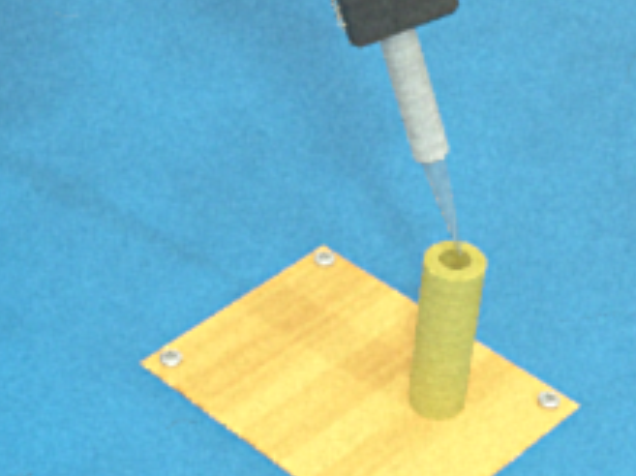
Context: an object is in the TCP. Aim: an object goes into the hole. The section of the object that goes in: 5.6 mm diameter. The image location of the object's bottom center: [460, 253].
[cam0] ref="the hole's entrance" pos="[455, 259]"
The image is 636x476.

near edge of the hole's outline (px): [453, 269]
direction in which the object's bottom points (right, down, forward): [0.32, 0.77, 0.55]
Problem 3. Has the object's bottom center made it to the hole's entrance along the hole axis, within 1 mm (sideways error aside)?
yes
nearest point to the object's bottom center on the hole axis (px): [455, 257]
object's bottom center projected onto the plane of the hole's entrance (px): [460, 254]
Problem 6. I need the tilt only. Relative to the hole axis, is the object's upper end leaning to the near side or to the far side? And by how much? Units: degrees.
5° to the far side
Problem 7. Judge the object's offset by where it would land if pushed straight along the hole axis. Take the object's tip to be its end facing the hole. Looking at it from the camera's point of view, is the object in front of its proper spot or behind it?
behind
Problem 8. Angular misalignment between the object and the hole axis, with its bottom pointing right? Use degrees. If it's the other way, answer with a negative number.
20
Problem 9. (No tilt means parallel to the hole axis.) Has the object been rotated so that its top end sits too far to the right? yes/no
no
